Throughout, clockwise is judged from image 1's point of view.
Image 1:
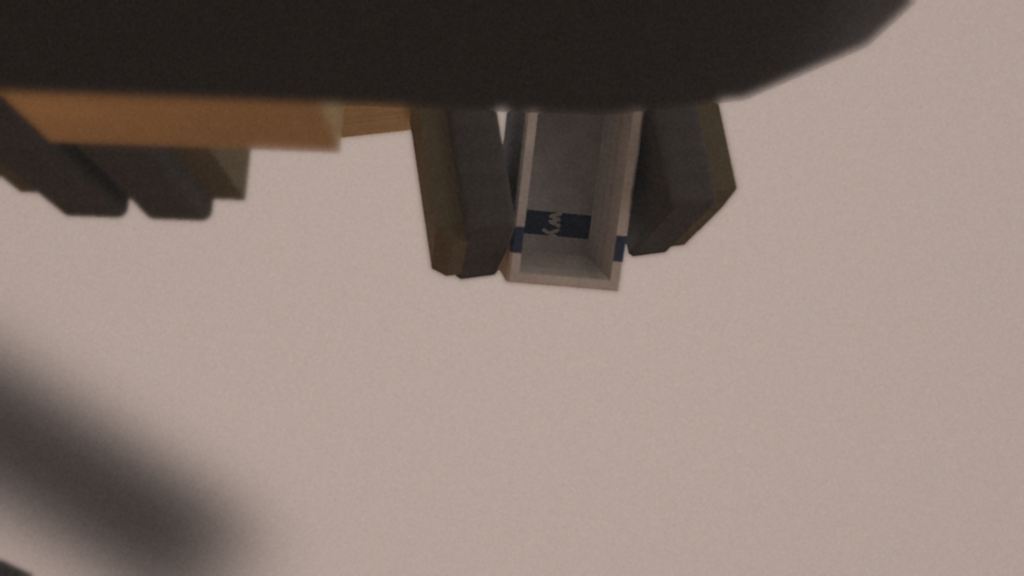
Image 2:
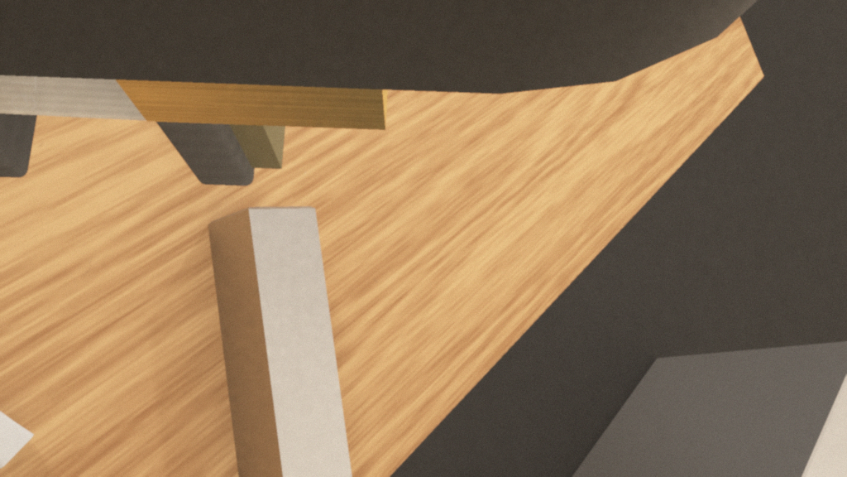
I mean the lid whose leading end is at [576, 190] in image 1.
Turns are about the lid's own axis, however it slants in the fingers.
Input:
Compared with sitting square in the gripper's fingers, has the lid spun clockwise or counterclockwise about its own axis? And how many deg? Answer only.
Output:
12° clockwise
